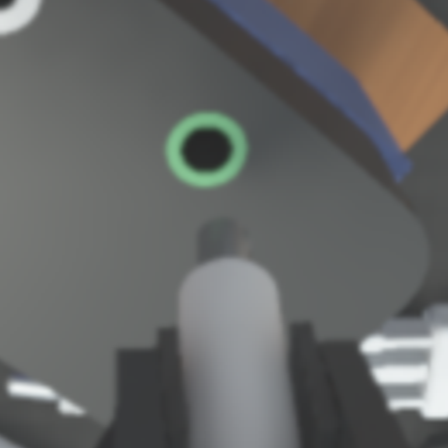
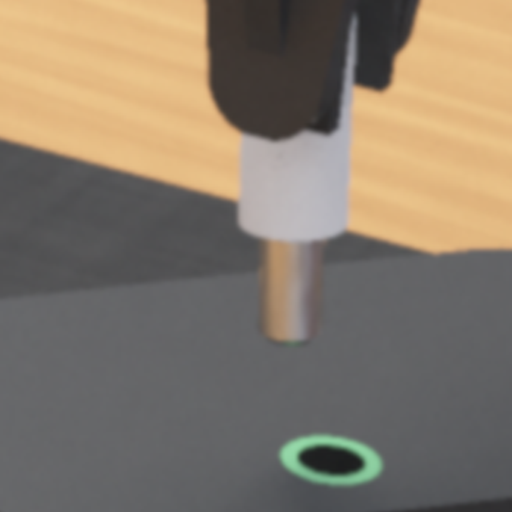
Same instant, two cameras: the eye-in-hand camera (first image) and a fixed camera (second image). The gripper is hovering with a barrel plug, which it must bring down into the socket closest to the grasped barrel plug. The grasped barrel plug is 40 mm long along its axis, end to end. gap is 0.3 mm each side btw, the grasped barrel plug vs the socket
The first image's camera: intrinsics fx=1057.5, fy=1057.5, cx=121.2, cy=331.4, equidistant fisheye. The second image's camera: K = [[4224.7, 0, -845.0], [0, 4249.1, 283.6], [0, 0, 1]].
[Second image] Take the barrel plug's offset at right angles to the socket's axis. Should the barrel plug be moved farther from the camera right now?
No
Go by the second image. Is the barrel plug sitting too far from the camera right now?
Yes
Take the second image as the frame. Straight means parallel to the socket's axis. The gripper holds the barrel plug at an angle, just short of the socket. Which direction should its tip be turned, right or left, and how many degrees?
Left, 4 degrees
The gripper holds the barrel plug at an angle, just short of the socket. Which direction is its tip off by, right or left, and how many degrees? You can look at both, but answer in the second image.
Right, 4 degrees
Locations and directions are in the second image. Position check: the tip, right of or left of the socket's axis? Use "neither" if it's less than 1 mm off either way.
left
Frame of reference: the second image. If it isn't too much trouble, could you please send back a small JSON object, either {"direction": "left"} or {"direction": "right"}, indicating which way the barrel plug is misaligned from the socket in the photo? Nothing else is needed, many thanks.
{"direction": "left"}
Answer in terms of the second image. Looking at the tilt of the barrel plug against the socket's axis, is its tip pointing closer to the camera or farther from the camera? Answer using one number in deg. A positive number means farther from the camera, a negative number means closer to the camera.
-4
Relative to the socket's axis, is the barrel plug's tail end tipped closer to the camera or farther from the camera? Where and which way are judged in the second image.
farther
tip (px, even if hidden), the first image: (221, 235)
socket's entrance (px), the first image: (206, 149)
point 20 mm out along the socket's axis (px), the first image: (224, 233)
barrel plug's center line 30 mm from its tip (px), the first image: (240, 438)
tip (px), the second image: (289, 337)
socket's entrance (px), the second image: (331, 460)
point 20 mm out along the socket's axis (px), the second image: (355, 259)
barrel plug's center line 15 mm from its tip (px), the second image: (294, 179)
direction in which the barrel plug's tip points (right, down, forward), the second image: [0.07, 0.93, 0.36]
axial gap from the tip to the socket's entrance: 11.1 mm
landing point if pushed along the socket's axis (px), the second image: (276, 447)
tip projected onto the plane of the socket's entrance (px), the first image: (212, 189)
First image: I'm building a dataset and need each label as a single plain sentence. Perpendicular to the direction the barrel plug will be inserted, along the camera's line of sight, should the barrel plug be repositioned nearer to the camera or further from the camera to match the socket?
It should be repositioned nearer to the camera.
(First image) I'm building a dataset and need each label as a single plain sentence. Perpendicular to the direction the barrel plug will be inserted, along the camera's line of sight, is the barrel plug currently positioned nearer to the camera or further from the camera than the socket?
It is positioned further from the camera.
